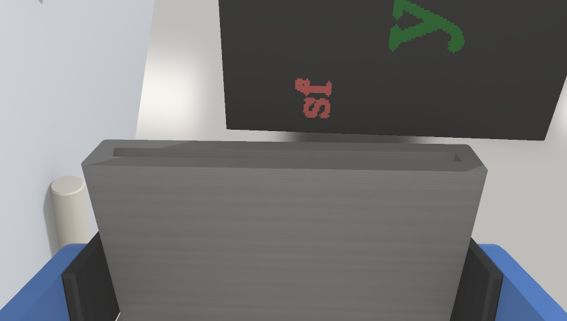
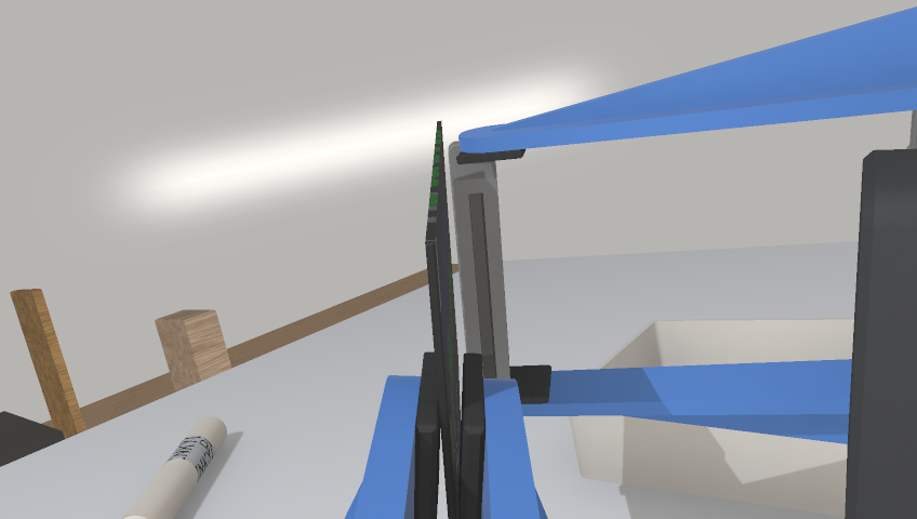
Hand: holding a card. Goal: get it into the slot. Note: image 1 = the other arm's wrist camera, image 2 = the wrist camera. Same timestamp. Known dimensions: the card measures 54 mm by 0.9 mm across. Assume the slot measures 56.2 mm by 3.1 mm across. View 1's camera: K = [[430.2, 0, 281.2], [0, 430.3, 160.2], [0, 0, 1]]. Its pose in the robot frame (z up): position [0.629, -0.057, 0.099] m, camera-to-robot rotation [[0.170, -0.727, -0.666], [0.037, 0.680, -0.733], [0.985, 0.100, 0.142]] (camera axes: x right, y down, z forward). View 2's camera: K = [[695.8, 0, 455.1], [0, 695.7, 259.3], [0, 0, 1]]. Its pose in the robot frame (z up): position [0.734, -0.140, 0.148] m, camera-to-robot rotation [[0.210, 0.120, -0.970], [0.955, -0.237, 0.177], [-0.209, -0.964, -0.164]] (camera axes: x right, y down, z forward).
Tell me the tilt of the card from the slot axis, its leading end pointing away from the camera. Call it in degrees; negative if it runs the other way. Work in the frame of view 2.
1

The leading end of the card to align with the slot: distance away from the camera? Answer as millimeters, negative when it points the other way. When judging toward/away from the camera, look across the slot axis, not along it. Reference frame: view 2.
16.7

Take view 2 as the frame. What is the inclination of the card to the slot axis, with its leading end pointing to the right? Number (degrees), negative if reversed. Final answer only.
-1

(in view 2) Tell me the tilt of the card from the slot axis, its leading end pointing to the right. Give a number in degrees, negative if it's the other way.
-1

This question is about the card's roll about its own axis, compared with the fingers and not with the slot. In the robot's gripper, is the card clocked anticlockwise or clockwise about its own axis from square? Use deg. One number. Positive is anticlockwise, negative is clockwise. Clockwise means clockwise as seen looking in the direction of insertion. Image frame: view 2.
5

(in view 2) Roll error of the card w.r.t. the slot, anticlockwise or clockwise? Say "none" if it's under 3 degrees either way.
none
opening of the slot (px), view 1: (281,154)
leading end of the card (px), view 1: (381,134)
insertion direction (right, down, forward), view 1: [0.01, 0.88, 0.48]
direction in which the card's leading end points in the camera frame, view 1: [-0.01, 0.87, 0.49]
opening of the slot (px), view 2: (485,313)
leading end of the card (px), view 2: (448,245)
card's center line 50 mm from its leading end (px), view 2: (449,344)
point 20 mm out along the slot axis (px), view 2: (489,354)
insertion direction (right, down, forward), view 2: [0.00, -0.33, 0.94]
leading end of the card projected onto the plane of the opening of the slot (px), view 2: (448,245)
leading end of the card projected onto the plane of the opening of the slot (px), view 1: (381,137)

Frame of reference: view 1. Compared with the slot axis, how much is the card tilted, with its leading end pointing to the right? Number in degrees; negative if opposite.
-1

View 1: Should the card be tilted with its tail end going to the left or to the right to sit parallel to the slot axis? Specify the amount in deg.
left, 1 degree

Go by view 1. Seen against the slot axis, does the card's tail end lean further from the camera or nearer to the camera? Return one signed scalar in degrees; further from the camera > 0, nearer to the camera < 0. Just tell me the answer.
-1
